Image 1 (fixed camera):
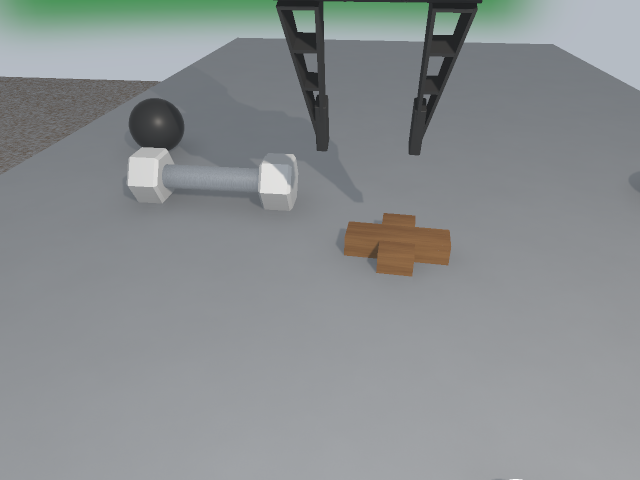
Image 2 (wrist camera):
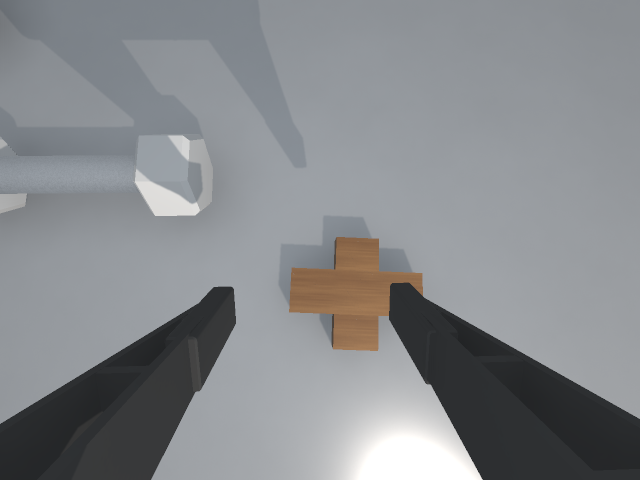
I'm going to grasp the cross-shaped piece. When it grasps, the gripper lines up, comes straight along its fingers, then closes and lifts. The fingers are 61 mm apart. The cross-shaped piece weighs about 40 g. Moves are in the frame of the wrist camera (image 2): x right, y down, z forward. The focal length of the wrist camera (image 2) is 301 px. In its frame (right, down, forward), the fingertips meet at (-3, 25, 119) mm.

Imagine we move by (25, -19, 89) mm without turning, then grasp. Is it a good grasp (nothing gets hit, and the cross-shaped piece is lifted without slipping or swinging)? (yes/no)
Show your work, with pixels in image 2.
Open fingertips: (307, 249) and (395, 248)
Their height above the table: 9 mm
Way in: clear.
The fingers overlap it by 12 mm from their tips.
Width at the pads: 28 mm
Once gripped, the pads press on it head-on.
Weight: about 40 g
Center of mass: (354, 292)
The pads can hold that.
Answer: yes

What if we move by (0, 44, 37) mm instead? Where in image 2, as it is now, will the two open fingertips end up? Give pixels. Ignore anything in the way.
(255, 374) and (372, 371)

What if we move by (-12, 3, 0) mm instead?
(206, 313) and (360, 309)

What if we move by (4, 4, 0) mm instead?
(245, 315) and (398, 312)

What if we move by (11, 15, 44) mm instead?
(278, 315) and (389, 312)

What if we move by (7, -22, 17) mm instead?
(262, 249) and (396, 246)

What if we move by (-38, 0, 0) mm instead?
(138, 305) and (293, 302)

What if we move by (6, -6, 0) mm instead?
(250, 289) and (404, 286)

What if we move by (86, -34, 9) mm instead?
(445, 220) and (585, 218)
